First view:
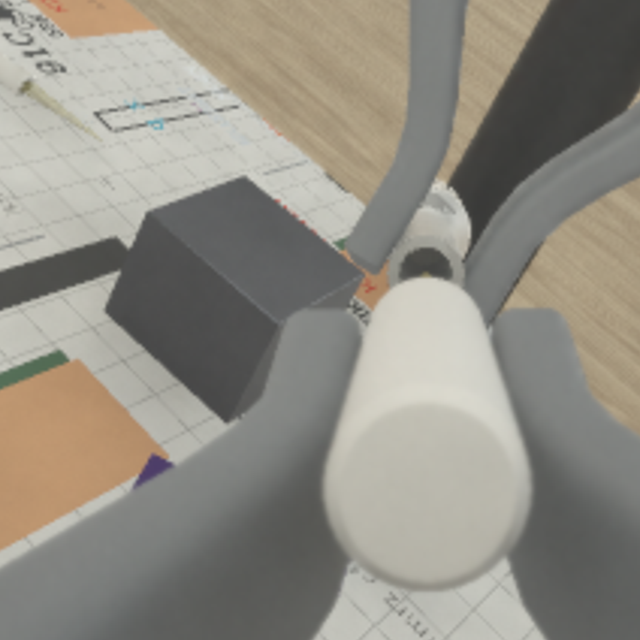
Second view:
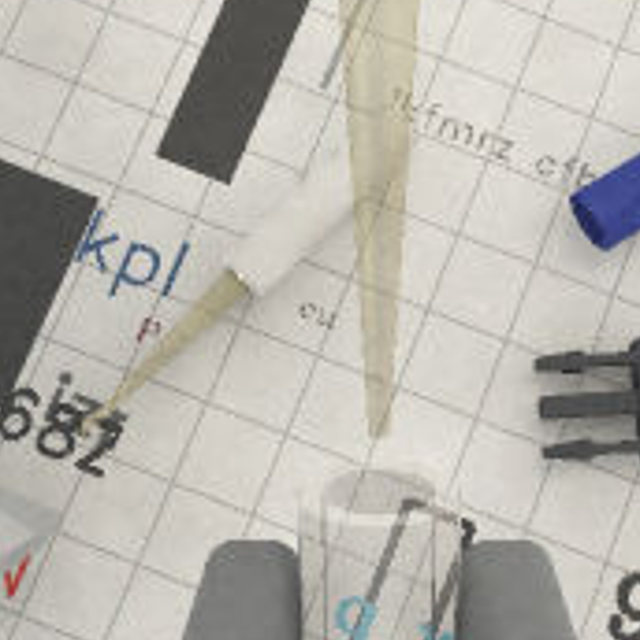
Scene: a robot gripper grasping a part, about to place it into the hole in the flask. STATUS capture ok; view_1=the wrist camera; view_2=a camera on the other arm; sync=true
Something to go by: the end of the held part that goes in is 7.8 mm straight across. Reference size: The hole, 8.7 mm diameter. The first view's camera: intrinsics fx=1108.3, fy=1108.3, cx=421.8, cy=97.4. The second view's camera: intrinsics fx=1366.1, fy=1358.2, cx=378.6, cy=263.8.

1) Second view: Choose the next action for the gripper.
It's lined up and straight, so slide it straight in.
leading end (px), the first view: [425, 277]
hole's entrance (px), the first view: [425, 274]
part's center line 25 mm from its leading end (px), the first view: [426, 300]
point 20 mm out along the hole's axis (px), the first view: [425, 290]
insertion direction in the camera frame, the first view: [0.00, 0.04, 1.00]
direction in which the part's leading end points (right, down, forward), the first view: [0.00, 0.04, 1.00]
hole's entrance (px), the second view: [379, 491]
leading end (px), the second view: [379, 435]
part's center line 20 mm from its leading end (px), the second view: [379, 176]
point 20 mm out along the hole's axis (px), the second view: [379, 238]
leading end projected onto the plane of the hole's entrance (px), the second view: [379, 491]
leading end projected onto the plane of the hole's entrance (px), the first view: [425, 274]
